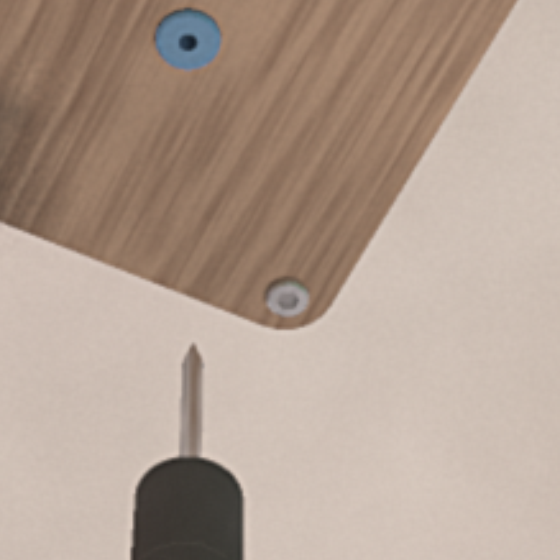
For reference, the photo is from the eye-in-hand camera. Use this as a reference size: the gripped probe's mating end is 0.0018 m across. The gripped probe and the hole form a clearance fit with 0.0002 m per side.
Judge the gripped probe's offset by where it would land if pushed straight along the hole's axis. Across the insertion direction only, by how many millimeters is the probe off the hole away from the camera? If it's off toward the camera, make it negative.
+2.1 mm
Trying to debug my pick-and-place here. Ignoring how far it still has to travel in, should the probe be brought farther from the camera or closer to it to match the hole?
Closer
